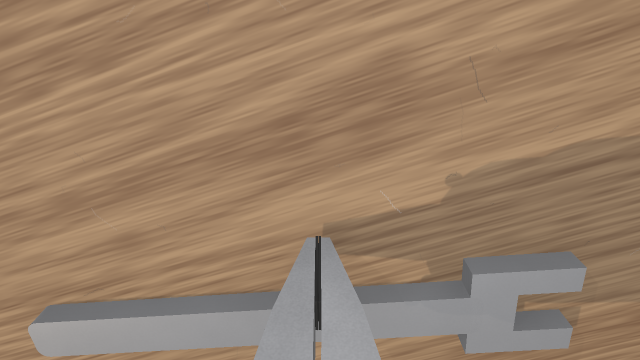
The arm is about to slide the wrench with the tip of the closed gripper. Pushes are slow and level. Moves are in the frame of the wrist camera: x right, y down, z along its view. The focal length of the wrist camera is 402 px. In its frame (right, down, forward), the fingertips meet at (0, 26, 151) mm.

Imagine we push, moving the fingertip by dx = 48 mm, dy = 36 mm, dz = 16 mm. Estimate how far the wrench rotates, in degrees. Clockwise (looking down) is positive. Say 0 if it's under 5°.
12
